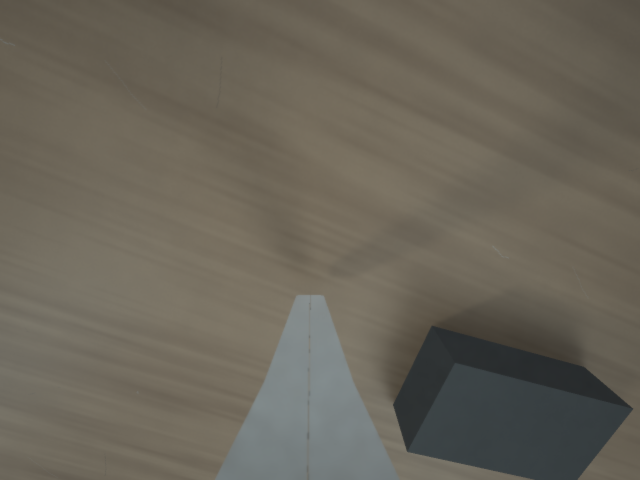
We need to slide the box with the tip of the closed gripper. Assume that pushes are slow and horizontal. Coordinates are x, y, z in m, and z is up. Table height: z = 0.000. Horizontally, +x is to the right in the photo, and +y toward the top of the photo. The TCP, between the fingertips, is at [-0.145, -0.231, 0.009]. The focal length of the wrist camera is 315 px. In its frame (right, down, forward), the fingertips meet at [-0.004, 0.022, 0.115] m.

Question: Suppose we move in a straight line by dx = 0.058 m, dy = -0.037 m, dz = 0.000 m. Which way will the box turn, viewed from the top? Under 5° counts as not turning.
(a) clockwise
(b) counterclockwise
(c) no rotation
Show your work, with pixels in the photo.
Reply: The push goes from [310, 300] to [453, 378].
In the photo, it goes mostly right.
The center of mass is at [501, 406]. Projected to the push's height, it's at [498, 401].
The push's line passes through the center of mass.
Pushing right, through the center of mass, slides it with almost no turn.
Answer: c
